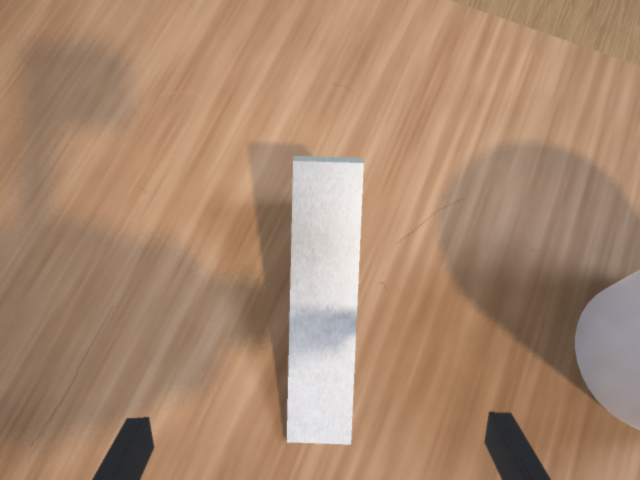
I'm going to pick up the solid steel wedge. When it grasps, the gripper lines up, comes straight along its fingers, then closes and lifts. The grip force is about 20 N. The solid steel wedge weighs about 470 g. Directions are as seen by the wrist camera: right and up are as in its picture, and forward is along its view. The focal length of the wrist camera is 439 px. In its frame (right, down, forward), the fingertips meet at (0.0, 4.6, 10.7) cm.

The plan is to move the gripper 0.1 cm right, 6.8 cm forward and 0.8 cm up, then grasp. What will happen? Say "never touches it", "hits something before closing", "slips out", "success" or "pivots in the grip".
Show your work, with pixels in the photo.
Open fingertips: (221, 336) and (425, 333)
Their height above the table: 0.8 cm
Way in: clear.
The fingers overlap it by 1.3 cm from their tips.
Width at the pads: 2.4 cm
Once gripped, the pads press on it head-on.
Weight: about 470 g
Center of mass: (324, 272)
The pads can hold that.
Answer: success

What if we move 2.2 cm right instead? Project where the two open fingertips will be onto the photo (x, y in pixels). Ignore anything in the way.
(241, 431) and (574, 426)
